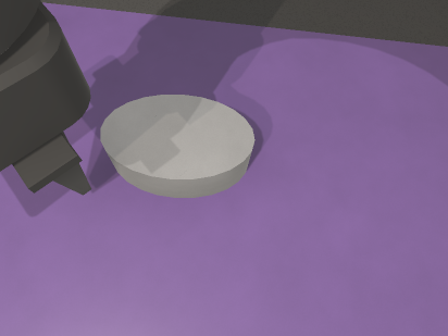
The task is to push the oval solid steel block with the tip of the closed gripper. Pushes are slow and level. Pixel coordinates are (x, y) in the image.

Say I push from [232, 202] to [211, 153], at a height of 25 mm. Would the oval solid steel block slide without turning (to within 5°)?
No.
